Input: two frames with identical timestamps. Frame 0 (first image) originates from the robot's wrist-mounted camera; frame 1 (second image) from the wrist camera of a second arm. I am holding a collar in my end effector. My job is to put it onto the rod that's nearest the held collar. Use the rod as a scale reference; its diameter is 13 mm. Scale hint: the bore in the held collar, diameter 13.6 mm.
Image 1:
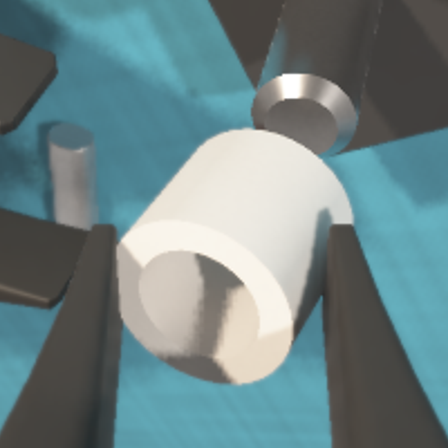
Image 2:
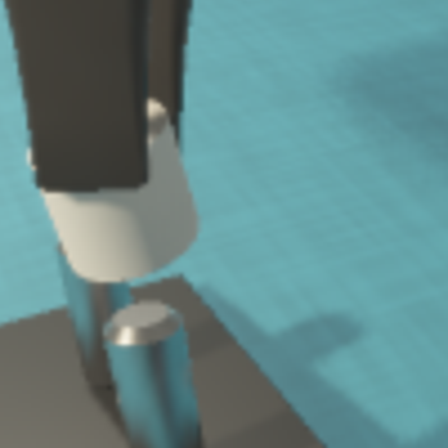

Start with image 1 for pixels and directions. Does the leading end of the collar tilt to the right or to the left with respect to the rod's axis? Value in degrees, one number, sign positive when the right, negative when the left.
+13
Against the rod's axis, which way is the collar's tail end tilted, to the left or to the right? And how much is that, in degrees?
Left, 13°
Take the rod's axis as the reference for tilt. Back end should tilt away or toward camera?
away
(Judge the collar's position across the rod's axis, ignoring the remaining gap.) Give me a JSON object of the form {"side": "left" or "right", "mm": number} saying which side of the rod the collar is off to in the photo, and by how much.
{"side": "left", "mm": 1}
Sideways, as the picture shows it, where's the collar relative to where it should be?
Too far left
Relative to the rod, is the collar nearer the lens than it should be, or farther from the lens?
Farther
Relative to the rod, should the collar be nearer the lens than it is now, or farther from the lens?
Nearer
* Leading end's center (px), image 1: [267, 207]
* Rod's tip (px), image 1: [300, 127]
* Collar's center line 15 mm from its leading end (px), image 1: [213, 284]
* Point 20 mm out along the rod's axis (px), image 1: [272, 237]
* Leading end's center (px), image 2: [134, 240]
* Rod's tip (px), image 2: [140, 314]
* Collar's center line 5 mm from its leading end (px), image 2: [125, 214]
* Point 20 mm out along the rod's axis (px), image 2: [119, 197]
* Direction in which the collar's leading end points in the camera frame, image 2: [0.19, 0.67, 0.72]
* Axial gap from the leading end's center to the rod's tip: 13 mm
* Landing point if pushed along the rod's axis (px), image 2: [148, 318]
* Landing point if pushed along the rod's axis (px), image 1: [287, 136]
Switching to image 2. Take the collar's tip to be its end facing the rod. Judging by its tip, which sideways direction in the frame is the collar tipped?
Right
